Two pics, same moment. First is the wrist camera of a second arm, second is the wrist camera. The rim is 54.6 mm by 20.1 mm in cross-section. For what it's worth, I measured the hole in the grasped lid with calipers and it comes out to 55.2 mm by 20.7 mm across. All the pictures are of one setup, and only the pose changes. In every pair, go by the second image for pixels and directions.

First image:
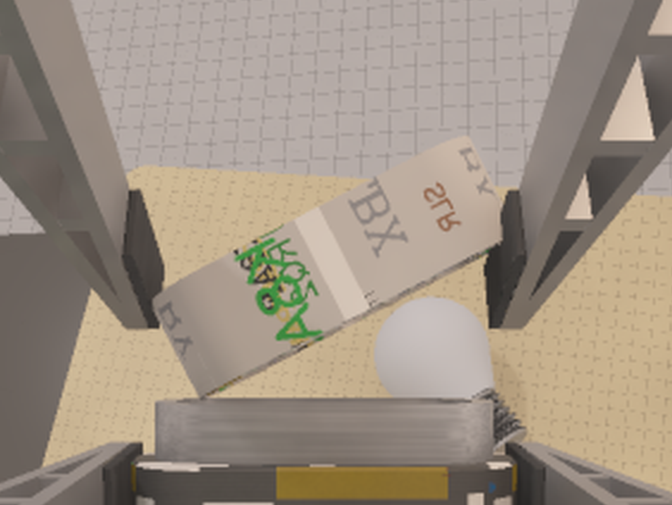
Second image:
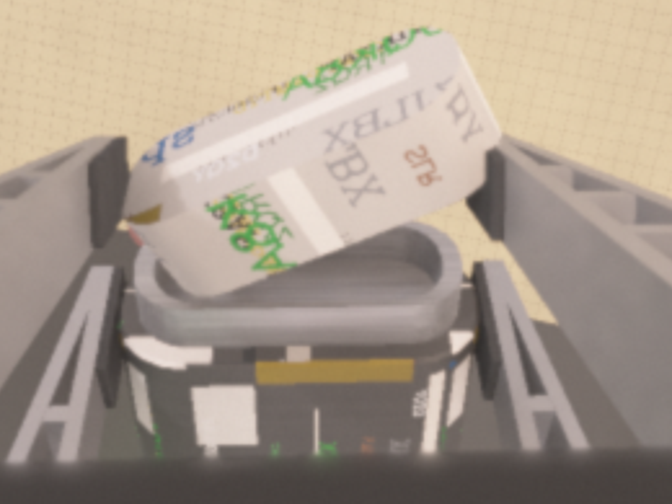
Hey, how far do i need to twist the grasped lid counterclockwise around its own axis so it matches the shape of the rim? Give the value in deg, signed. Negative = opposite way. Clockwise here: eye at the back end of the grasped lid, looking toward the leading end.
0
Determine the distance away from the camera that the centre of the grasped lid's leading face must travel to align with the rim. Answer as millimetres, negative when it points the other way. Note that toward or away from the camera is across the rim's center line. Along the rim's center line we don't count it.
-0.3

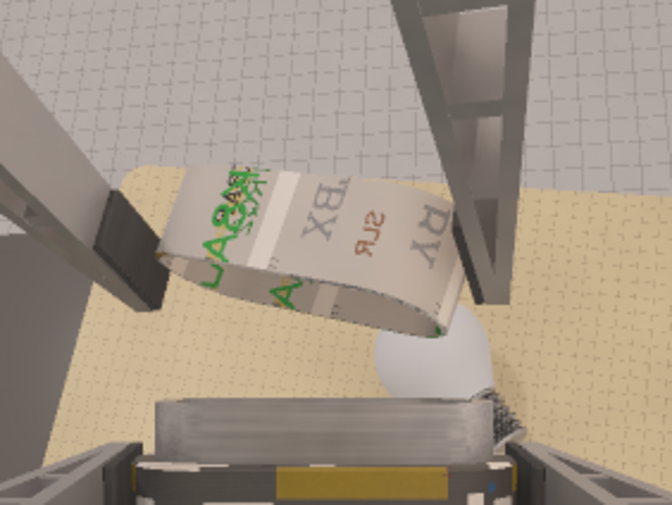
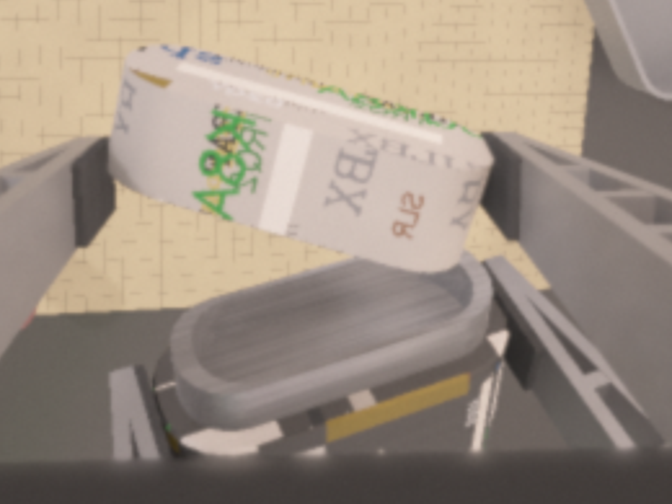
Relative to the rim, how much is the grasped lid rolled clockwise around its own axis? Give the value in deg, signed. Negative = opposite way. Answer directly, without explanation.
31
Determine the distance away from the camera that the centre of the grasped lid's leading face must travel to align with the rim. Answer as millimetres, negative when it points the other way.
-6.1

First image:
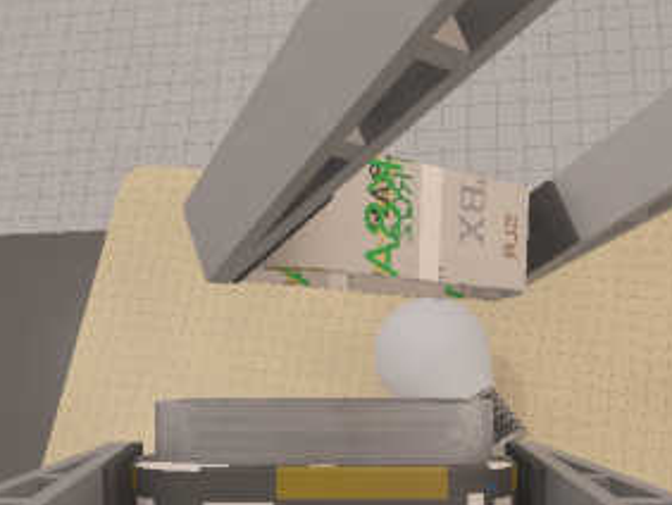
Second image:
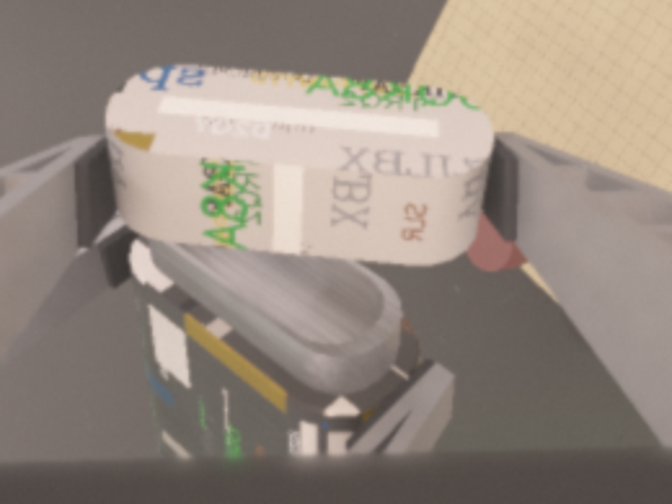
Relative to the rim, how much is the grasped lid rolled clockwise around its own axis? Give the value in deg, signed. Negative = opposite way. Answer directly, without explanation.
-37
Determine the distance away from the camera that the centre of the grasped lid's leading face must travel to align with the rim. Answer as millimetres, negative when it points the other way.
7.2
